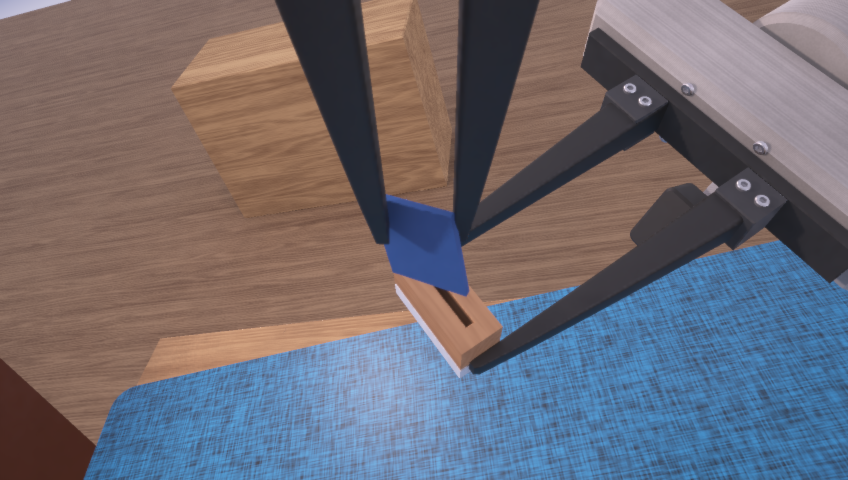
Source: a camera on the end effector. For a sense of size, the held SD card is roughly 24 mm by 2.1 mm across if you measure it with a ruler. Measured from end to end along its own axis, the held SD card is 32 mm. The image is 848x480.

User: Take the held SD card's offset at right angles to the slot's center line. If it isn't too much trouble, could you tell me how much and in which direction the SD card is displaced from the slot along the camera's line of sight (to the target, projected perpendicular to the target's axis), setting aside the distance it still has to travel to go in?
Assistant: 2.7 mm toward the camera
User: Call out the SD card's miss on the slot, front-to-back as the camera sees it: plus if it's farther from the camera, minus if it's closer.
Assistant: -2.7 mm
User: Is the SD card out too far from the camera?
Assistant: No
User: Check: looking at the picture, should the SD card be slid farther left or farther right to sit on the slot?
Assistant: Farther right
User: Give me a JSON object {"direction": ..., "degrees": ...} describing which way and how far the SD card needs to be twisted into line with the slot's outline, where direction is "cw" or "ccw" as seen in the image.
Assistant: {"direction": "cw", "degrees": 28}
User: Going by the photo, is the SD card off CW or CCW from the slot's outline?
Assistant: It's off 28° CCW.
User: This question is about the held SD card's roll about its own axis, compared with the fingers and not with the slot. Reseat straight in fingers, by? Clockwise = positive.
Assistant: -29°
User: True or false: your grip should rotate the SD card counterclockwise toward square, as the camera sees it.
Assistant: True
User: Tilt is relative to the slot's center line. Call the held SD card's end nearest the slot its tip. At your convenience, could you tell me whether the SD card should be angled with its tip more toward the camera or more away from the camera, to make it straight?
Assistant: Away
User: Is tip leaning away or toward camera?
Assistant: toward
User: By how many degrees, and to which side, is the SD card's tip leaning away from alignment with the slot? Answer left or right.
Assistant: 8 degrees, right
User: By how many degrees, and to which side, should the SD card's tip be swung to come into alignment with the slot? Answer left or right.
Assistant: 8 degrees, left
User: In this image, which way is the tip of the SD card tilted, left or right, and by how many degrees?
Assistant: Right, 8 degrees
